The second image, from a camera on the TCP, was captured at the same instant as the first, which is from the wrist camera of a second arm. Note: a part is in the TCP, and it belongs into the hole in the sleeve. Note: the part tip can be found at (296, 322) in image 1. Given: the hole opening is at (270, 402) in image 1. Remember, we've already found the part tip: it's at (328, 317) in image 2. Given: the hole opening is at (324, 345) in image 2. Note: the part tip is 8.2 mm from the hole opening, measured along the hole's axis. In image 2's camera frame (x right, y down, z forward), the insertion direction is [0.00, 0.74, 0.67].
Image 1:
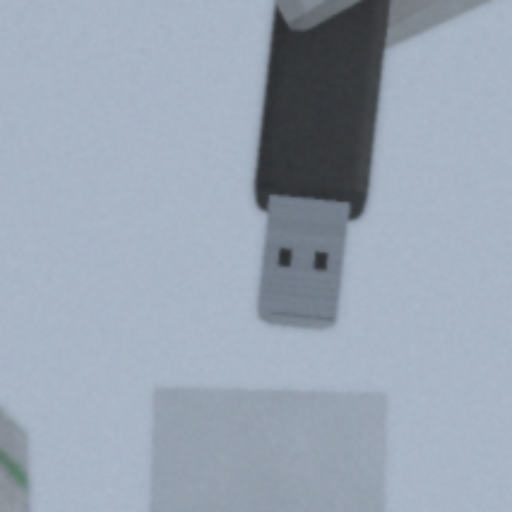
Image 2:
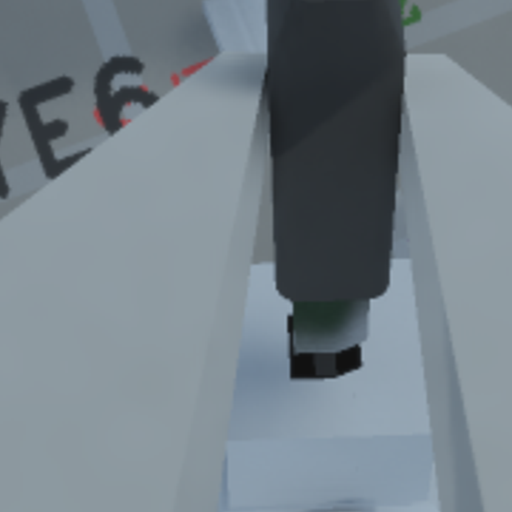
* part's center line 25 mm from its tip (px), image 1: (323, 79)
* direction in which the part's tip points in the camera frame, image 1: [-0.11, 0.99, -0.02]
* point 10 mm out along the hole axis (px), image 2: (326, 287)
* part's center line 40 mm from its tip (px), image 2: (333, 58)
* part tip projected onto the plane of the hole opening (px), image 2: (326, 364)
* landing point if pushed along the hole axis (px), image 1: (293, 403)
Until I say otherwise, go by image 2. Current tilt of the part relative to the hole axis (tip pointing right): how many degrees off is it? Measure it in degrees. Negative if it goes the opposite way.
1
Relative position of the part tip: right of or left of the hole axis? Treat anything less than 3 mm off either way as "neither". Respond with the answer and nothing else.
neither
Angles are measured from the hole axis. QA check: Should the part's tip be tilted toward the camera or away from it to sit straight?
The tip should be tilted 5° toward the camera.
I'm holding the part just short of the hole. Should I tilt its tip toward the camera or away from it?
Toward the camera.
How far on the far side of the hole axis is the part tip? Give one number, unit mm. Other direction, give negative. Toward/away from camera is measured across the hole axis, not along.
-2.4
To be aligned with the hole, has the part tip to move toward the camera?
no
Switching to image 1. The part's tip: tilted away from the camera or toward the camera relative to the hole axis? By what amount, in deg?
away, 1°
